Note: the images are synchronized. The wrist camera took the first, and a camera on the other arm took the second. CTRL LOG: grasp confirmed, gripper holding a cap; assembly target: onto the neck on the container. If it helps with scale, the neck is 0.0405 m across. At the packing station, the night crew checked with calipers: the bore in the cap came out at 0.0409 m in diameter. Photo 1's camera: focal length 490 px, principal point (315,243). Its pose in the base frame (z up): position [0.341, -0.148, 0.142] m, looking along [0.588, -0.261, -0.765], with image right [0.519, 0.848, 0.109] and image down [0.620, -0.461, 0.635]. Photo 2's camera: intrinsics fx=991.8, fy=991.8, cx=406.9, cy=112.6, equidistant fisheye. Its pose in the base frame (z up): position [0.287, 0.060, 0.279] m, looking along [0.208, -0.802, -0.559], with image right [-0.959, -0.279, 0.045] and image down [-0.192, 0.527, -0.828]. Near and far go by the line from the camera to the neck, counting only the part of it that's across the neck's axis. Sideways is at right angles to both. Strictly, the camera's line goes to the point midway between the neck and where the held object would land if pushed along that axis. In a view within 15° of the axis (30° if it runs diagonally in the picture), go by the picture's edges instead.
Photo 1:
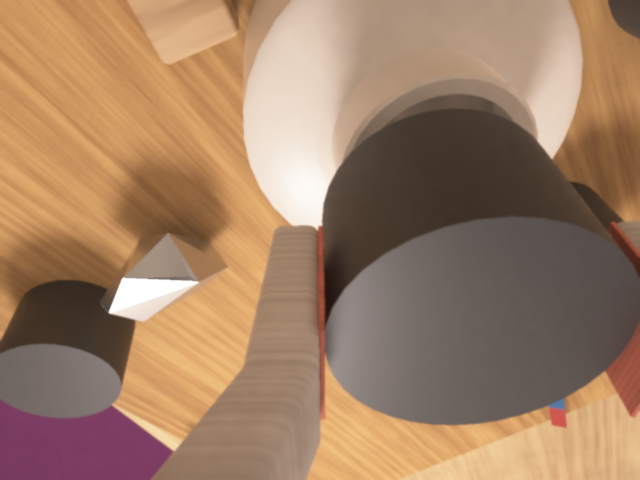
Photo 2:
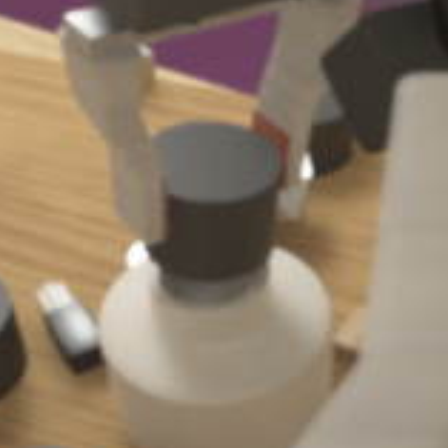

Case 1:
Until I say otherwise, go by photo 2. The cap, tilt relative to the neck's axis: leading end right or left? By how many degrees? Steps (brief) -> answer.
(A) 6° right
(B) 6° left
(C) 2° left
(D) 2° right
Leading end at (208,238)
30 mm back along its center line: (210,160)
If it were straight, that would be at (200,163)
The difference has a component of 10.1 px right
At about 3.29 px/mm, that's 10.1 / 3.29 = 3.1 mm
Its rear end leans asin(3.1 / 30) = 6° that way, so its leading end points left
So: B

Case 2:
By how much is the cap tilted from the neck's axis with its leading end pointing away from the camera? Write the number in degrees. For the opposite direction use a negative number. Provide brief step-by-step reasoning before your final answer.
If it were straight, the cap would be seen about 49° from end-on
It's seen about 51° from end-on
Its rear end leans 51 - 49 = 2° away from the camera, so its leading end points toward the camera
So: -2

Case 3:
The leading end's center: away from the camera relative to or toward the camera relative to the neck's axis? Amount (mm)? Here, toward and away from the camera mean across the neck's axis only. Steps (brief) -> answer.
Photo 2: leading end at (208,238), neck at (208,269)
Photo 1: leading end at (435,216), neck at (439,173)
Let g be the gap along the axis, d the offset away from photo 2's camera, and s the offset to the right in photo 2
s ≈ 1.0 mm
In photo 2 it looks 10.1 mm out along the axis: 0.73 g + 0.68 d = 10.1
In photo 1 it looks -4.6 mm across the axis (right is positive): -0.89 d - 0.46 s = -4.6
Solving: g = 9.5 mm, d = 4.7 mm
So: away, 4.7 mm

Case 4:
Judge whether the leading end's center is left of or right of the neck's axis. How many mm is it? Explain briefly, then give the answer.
Leading end at (208,238), neck at (208,269)
Gap along the axis ≈ 9.4 mm
Pushed straight on, it lands at (210,259)
Its miss has a component of 3.0 px right
Scale that way ≈ 3.07 px/mm
Offset = 3.0 / 3.07 = 1.0 mm
So: right, 1.0 mm
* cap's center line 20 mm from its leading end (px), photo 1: (460,289)
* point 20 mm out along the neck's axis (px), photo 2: (203,222)
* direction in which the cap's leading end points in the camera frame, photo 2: [-0.14, 0.85, 0.50]
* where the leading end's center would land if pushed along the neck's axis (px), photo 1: (422,189)

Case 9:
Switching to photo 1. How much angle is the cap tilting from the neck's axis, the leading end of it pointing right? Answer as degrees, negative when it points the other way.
+5
